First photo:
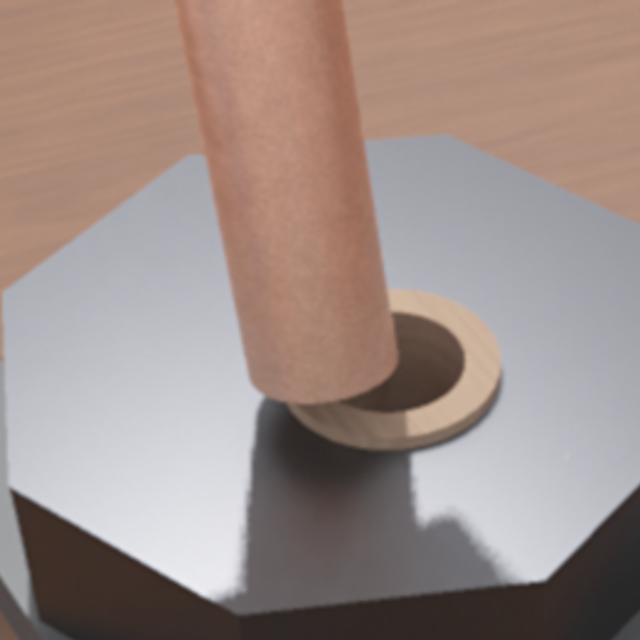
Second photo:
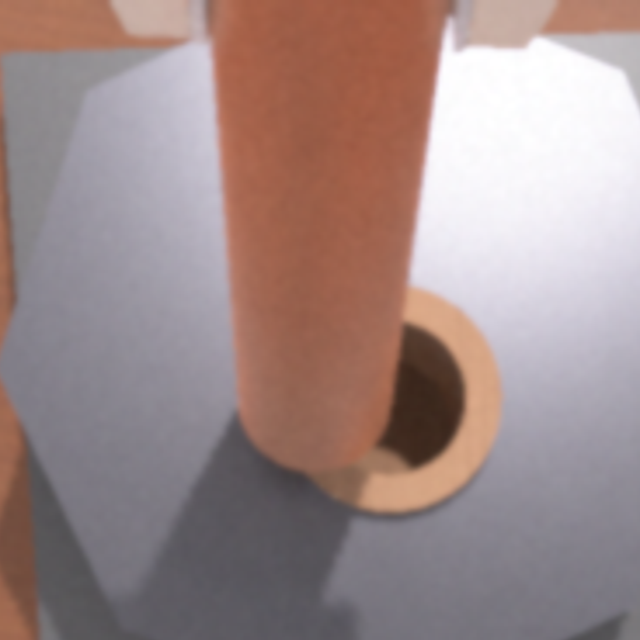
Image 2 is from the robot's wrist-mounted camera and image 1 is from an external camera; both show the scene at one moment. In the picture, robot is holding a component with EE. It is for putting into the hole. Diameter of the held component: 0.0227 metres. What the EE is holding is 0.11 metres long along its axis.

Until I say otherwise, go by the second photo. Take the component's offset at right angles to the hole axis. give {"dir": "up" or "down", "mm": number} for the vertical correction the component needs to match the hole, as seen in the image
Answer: {"dir": "up", "mm": 1.4}
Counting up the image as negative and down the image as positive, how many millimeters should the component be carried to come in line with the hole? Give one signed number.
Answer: -1.4 mm
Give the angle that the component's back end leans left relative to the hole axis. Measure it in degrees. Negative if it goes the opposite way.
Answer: -1
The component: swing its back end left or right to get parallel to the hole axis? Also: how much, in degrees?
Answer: 1 deg left
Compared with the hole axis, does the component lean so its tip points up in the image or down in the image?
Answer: down
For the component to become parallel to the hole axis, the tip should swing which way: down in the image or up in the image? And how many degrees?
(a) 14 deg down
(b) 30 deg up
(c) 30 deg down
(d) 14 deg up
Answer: d
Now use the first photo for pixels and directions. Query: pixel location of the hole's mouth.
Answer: (390, 361)
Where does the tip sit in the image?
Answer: (323, 365)
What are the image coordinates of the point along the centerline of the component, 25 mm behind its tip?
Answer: (296, 215)
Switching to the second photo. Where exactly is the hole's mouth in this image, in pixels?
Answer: (390, 397)
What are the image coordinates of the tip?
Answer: (314, 400)
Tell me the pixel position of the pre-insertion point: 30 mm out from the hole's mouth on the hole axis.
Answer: (401, 354)
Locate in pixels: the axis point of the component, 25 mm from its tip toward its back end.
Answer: (317, 319)
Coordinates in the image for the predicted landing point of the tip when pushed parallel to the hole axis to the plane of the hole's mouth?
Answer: (314, 406)
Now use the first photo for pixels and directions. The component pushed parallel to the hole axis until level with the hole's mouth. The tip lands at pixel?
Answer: (325, 391)
